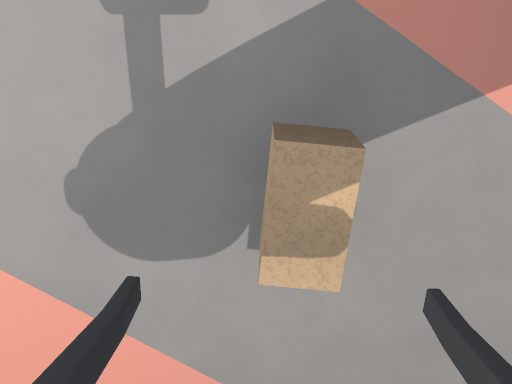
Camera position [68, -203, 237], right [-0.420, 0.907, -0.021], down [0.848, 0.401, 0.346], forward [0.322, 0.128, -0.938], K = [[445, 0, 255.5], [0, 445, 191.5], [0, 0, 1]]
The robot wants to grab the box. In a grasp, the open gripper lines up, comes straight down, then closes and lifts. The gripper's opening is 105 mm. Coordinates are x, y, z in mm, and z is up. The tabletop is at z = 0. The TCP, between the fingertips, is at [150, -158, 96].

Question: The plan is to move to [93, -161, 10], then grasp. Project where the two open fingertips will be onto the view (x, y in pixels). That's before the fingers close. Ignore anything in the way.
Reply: [216, 107] and [423, 115]

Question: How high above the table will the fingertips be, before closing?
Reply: 10 mm

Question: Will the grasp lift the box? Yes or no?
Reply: No

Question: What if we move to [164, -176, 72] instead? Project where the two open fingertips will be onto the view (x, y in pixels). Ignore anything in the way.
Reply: [104, 268] and [350, 278]

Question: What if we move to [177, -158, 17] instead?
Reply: [161, 249] and [350, 257]

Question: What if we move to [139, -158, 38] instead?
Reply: [179, 206] and [396, 214]

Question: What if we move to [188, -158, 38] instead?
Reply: [145, 284] and [347, 292]
